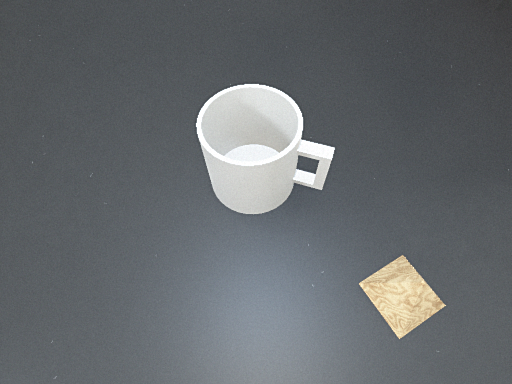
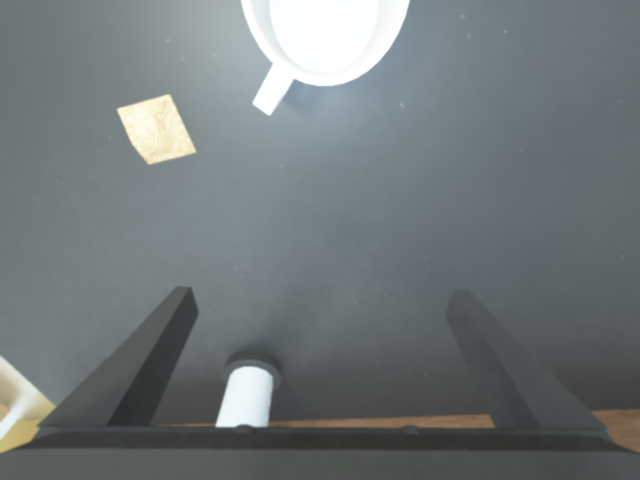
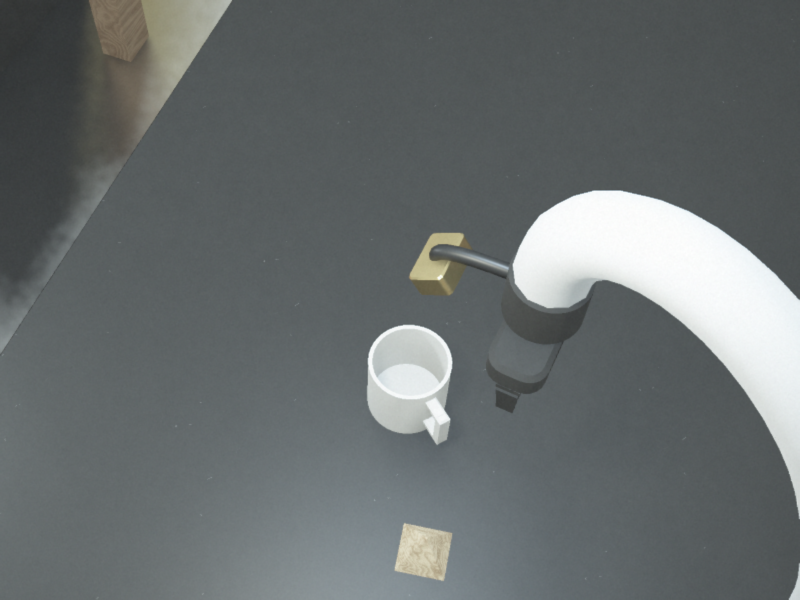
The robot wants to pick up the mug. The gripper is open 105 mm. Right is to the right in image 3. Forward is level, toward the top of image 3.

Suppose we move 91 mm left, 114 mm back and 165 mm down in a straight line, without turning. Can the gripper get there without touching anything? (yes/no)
yes
